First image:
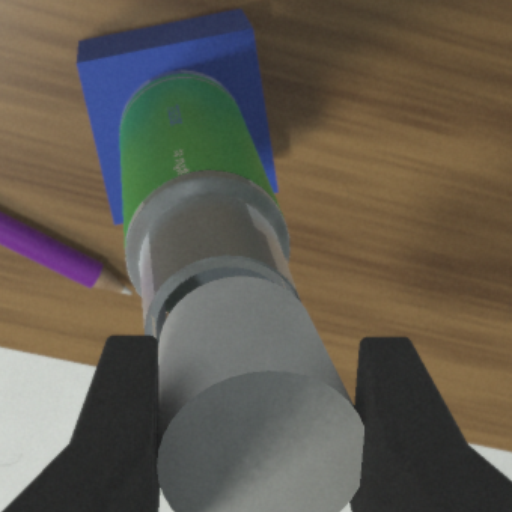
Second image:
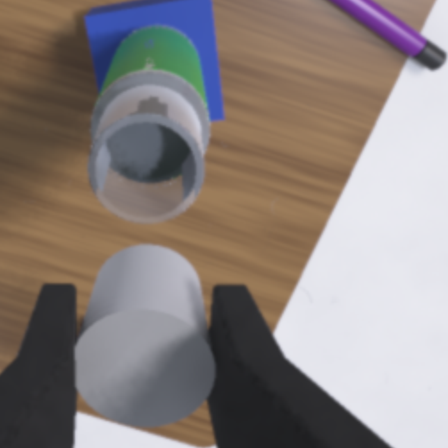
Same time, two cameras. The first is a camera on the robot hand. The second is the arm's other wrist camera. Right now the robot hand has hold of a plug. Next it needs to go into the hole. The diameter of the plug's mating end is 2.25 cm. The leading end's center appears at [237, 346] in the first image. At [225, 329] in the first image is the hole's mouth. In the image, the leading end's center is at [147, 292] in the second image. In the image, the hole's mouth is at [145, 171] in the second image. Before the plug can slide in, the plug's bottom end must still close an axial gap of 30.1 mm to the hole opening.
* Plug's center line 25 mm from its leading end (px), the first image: [262, 458]
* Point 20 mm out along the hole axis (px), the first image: [239, 394]
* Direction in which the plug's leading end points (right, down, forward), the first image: [-0.08, -0.42, 0.90]
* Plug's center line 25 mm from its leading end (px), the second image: [142, 368]
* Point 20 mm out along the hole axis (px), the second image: [141, 205]
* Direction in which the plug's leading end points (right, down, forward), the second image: [0.09, -0.42, 0.90]
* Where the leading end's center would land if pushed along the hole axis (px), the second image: [151, 227]
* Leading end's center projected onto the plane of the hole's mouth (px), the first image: [214, 252]
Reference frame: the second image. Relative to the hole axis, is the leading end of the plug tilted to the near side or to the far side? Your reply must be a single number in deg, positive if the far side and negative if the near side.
0
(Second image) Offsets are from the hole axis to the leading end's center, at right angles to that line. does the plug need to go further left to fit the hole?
yes
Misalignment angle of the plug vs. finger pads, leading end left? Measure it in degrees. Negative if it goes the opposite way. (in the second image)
-5
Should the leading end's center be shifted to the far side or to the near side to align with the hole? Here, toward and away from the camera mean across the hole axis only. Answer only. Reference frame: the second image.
Near side
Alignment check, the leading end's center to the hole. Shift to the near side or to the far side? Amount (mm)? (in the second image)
Near side, 14.1 mm
